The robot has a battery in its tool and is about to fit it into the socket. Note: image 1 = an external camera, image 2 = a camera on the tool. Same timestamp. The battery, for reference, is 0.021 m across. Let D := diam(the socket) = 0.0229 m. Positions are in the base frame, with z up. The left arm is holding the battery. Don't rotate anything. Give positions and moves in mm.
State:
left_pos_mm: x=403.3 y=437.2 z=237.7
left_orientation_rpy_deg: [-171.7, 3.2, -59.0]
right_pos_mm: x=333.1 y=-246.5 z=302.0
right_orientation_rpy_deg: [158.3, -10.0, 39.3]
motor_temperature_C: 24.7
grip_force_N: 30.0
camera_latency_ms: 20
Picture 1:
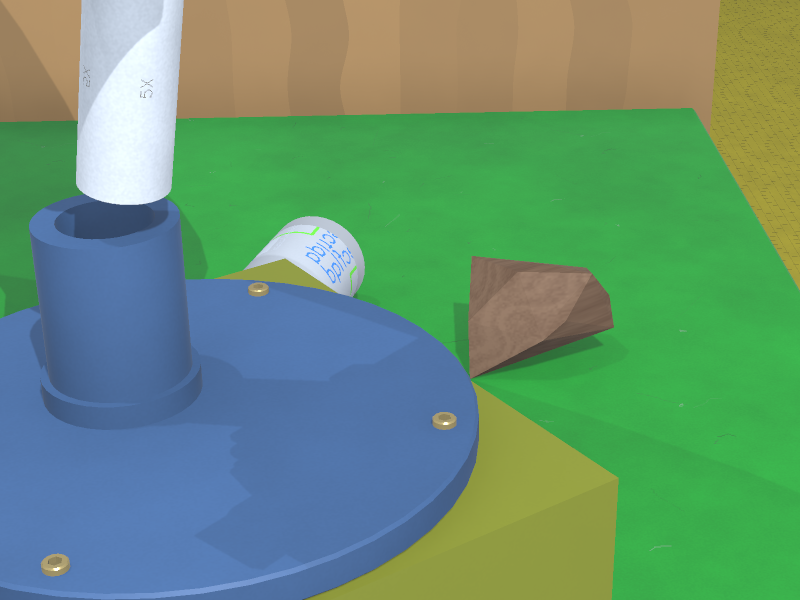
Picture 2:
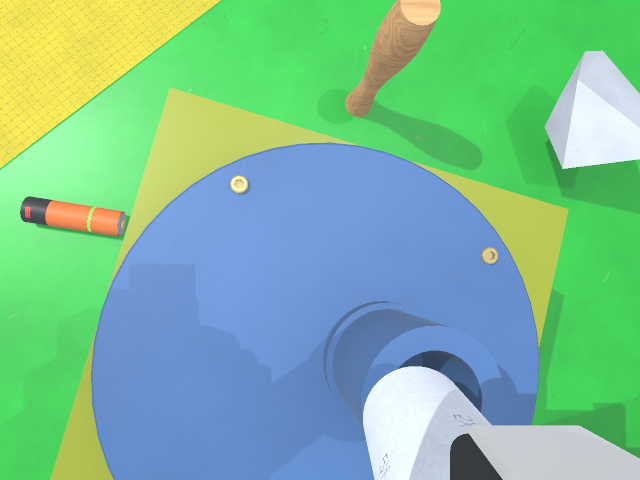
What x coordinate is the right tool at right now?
333.1 mm
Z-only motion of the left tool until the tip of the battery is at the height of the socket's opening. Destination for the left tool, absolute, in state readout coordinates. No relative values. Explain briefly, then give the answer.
Now at x=403.3 y=437.2 z=237.7
Move by x=0.0 y=0.0 z=-10.5
x: 403.3 + 0.0 = 403.3
y: 437.2 + 0.0 = 437.2
z: 237.7 - 10.5 = 227.2
Answer: x=403.3 y=437.2 z=227.2
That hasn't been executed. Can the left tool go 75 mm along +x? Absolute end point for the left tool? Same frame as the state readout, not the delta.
x=478.3 y=437.2 z=237.7
